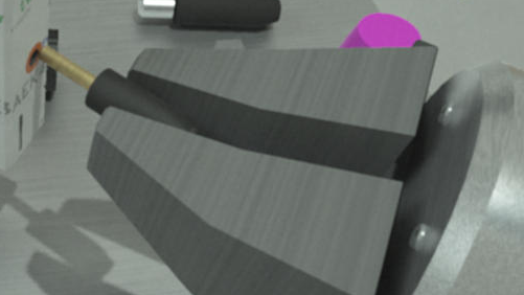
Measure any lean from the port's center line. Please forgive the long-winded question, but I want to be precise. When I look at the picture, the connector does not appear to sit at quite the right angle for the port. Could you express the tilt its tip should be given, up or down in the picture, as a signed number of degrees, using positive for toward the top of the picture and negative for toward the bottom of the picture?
-9°

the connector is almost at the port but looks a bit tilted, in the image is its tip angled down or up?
its tip is angled up.

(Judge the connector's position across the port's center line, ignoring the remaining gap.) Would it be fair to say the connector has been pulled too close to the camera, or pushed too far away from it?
pushed

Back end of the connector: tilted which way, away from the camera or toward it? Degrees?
Toward the camera, 8°

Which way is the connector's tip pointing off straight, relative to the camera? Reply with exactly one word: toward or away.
away

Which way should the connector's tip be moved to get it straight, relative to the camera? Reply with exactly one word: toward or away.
toward

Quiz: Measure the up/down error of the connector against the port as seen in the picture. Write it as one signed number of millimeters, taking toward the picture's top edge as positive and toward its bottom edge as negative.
+2.1 mm

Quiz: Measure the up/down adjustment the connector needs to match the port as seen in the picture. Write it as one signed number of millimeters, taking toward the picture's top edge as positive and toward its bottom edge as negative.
-2.1 mm

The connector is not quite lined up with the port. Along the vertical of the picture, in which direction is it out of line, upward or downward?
Upward
